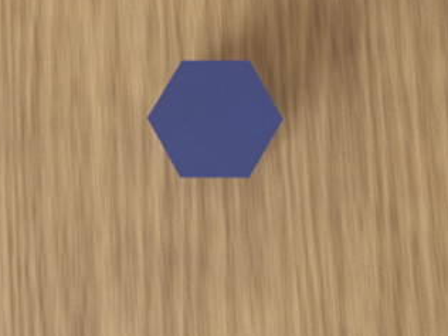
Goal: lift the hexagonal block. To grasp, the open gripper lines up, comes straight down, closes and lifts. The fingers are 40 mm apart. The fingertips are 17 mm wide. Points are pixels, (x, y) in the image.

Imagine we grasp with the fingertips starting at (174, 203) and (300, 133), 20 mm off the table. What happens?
It's held firmly, and lifts cleanly.
